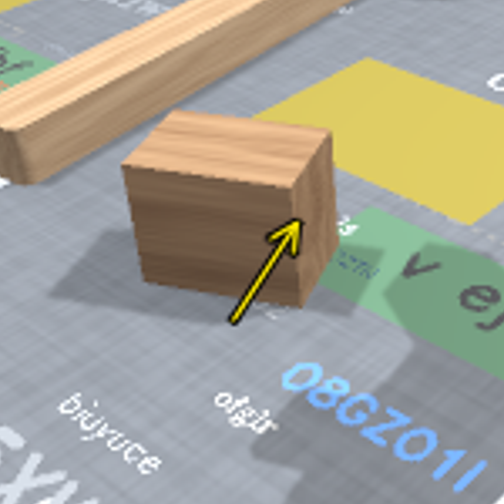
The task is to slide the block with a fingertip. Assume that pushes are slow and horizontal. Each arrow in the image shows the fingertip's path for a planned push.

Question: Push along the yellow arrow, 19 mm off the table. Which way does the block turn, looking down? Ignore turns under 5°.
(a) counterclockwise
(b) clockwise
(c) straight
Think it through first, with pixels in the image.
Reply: The push goes from [233, 319] to [296, 223].
In the image, it goes mostly up.
The center of mass is at [236, 206].
The push's line passes right of the center of mass.
Pushing up, right of the center of mass, turns it counterclockwise.
Answer: a
